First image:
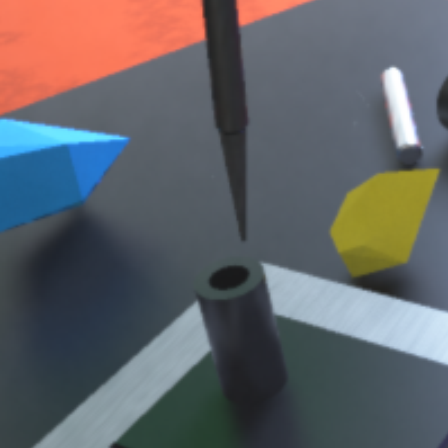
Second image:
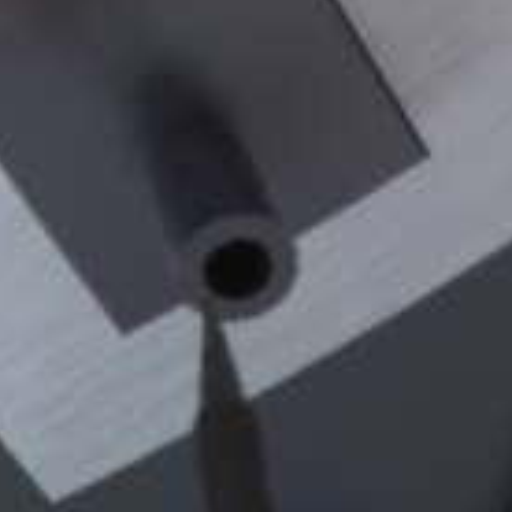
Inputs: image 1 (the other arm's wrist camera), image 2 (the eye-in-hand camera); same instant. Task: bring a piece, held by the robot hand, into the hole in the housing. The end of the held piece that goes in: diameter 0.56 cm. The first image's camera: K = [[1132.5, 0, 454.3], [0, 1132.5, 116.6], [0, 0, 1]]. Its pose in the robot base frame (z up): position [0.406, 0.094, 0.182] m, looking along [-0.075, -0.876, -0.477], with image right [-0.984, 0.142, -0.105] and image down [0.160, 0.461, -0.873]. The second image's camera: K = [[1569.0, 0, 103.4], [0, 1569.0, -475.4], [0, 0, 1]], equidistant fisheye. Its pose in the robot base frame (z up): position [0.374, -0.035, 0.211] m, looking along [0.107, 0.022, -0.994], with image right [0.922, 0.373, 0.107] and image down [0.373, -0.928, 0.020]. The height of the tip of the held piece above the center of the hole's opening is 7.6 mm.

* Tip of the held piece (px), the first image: (243, 240)
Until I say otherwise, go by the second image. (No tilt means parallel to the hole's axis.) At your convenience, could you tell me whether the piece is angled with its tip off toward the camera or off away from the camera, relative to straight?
Away
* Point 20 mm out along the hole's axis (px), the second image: (272, 352)
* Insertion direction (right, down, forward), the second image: [-0.11, -0.02, 0.99]
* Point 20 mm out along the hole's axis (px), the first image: (209, 198)
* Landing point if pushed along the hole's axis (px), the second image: (198, 270)
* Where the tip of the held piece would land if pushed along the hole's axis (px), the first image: (250, 269)
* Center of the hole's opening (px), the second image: (238, 269)
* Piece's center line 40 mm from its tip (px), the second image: (235, 495)
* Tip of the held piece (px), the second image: (208, 300)
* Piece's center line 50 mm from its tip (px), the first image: (221, 19)
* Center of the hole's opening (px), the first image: (229, 277)
